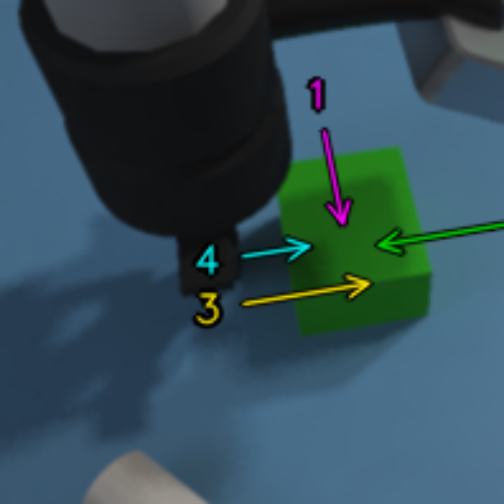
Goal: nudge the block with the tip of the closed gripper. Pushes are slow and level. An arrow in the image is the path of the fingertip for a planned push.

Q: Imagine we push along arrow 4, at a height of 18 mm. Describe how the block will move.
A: It slides along with almost no turn.
